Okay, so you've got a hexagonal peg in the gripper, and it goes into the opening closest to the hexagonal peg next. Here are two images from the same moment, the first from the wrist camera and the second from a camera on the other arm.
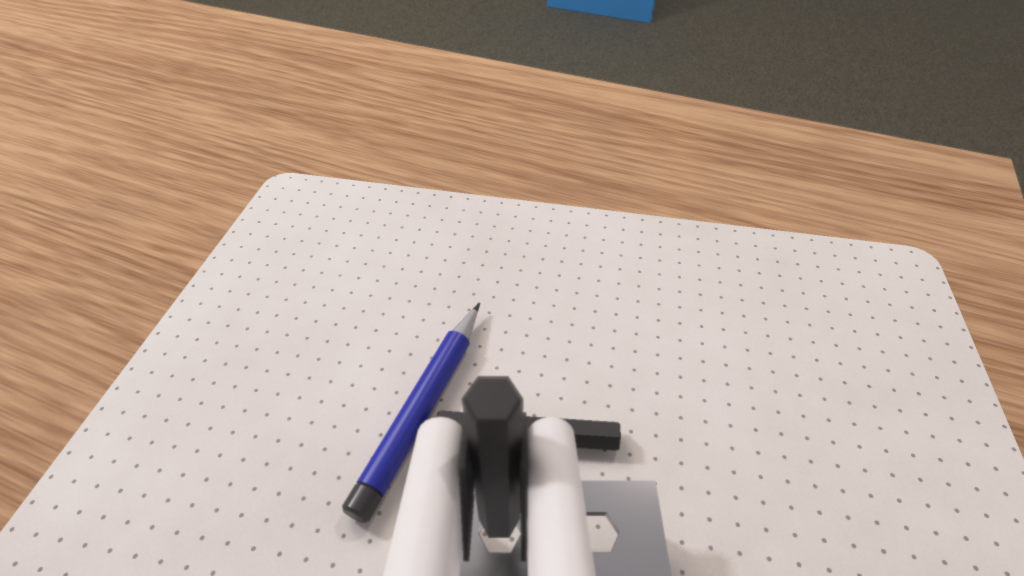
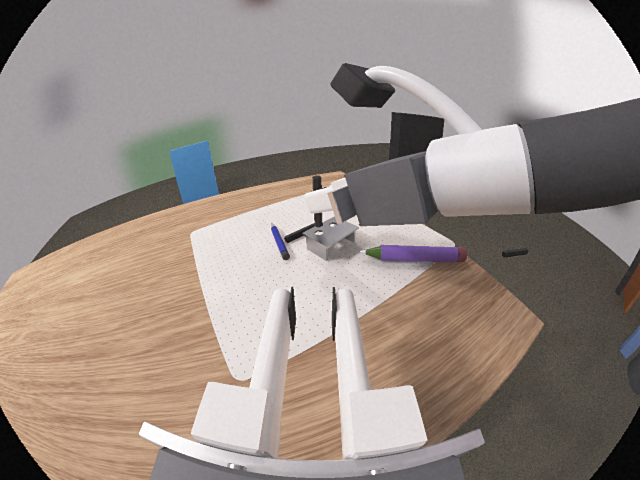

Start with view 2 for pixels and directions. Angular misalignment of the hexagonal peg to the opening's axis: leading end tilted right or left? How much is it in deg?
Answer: Left, 0.2°
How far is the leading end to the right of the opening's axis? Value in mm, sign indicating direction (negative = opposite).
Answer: 0.0
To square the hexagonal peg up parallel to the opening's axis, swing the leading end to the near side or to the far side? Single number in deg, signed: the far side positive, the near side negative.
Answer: 0.2
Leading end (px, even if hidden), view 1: (499, 519)
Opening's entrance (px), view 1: (500, 532)
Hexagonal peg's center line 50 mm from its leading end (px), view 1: (494, 427)
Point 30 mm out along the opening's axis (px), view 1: (497, 489)
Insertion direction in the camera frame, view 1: [0.00, 0.65, 0.76]
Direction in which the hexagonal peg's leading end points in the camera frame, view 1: [0.00, 0.65, 0.76]
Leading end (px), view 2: (318, 225)
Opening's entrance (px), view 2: (318, 232)
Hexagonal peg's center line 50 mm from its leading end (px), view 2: (317, 186)
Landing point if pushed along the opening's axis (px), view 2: (318, 232)
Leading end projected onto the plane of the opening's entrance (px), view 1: (500, 531)
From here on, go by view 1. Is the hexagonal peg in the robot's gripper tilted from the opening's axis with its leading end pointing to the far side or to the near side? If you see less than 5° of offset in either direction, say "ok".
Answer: ok
